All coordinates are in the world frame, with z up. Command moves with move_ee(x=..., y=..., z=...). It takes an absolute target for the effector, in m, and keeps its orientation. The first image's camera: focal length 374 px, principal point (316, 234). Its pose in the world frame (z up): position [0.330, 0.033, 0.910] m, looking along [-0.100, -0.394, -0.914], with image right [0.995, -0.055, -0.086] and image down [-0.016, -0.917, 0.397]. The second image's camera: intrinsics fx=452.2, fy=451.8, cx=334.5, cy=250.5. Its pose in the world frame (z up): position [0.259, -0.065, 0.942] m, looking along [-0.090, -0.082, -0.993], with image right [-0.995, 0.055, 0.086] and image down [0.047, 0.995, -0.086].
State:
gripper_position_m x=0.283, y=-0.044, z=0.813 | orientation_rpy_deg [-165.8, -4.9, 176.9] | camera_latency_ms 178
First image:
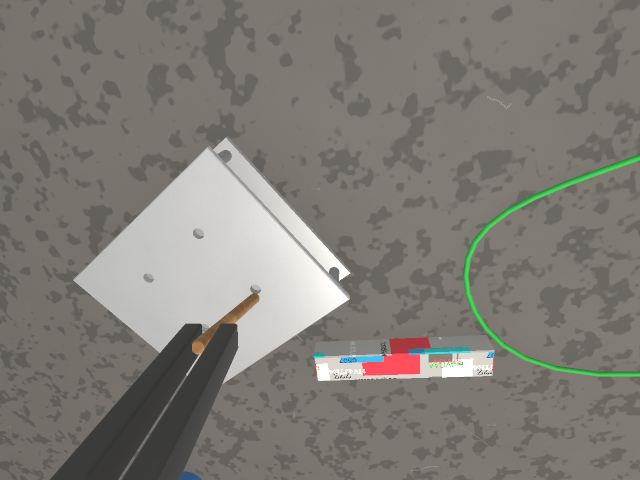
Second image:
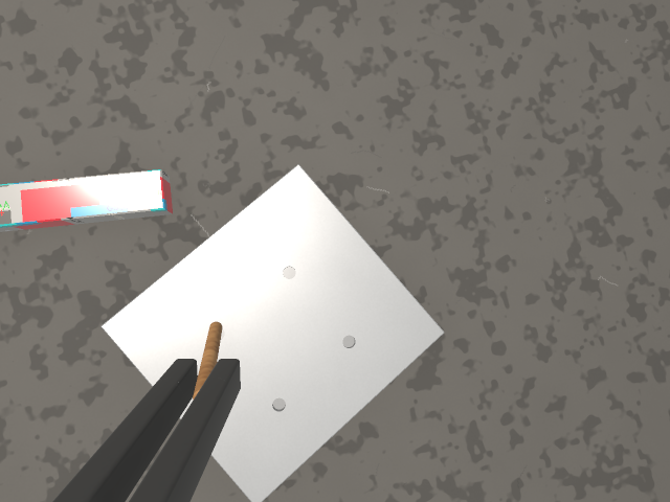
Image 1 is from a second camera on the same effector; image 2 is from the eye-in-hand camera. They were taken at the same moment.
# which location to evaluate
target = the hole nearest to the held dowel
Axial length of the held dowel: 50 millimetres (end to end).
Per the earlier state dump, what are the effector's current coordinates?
x=0.283, y=-0.044, z=0.813
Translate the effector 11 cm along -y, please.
move_ee(x=0.283, y=-0.154, z=0.813)
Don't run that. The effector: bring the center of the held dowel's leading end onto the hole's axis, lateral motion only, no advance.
move_ee(x=0.283, y=-0.041, z=0.813)
